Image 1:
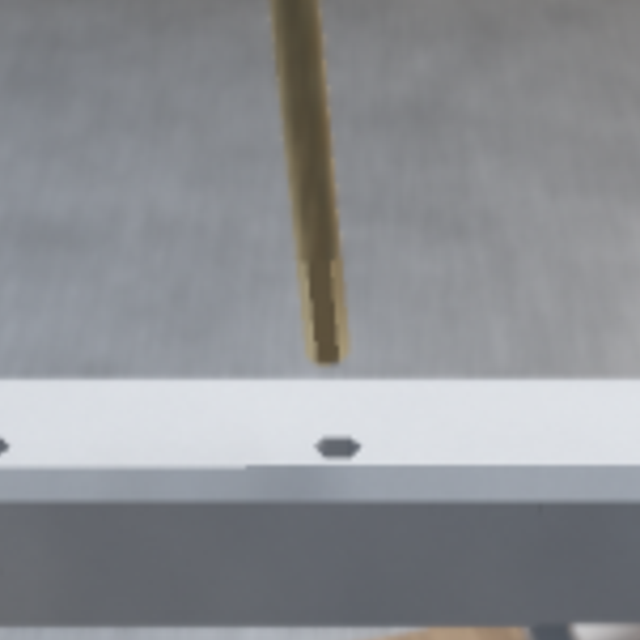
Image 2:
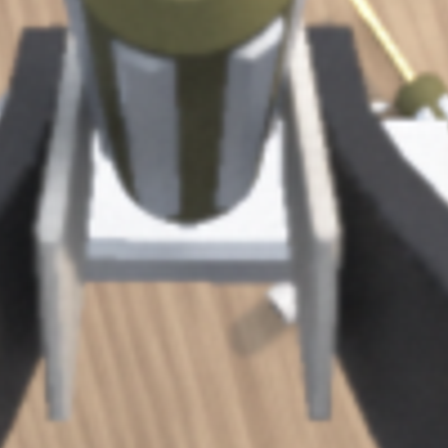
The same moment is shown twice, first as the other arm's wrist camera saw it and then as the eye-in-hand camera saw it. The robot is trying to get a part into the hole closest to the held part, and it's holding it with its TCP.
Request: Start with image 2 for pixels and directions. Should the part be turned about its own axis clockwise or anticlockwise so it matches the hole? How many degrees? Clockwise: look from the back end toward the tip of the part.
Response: Hard to tell from this view: somewhere between 17° clockwise and 22° anticlockwise. A closer look or another angle would help.
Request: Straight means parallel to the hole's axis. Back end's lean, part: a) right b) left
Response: b
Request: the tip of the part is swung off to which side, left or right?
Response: right
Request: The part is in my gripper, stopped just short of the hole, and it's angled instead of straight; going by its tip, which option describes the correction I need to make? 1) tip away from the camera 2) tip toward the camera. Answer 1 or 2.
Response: 2
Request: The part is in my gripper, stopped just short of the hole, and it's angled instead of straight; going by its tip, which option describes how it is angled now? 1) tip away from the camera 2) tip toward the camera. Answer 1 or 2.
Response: 1
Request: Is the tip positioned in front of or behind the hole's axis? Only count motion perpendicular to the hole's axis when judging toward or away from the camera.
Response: In front
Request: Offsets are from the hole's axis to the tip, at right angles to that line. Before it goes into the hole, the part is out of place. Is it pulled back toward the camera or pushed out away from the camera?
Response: Pulled back
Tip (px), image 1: (328, 357)
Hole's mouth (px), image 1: (337, 447)
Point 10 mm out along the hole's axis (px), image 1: (338, 347)
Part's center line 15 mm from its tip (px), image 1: (312, 195)
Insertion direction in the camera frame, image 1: [0.00, 0.86, 0.52]
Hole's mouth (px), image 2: (187, 216)
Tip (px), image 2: (187, 214)
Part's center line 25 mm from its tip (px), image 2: (187, 173)
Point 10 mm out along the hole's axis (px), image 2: (193, 195)
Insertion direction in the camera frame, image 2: [-0.08, 0.37, 0.92]
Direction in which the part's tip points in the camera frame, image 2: [0.01, 0.29, 0.96]
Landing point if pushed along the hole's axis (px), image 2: (181, 235)
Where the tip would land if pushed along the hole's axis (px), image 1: (328, 463)
